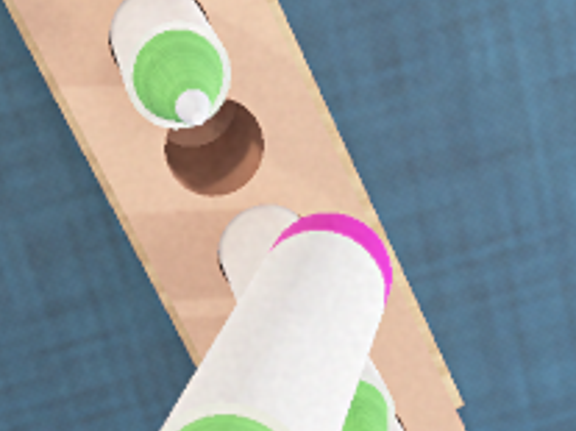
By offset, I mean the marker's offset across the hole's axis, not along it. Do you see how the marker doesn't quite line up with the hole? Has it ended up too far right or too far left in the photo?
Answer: It's ended up too far right.

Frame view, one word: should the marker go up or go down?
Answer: down

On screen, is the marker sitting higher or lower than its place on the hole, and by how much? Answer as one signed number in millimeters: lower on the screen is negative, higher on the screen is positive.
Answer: +4.2 mm

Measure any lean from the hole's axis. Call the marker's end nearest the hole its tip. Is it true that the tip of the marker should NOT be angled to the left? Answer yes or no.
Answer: no

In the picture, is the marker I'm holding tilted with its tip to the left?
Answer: No
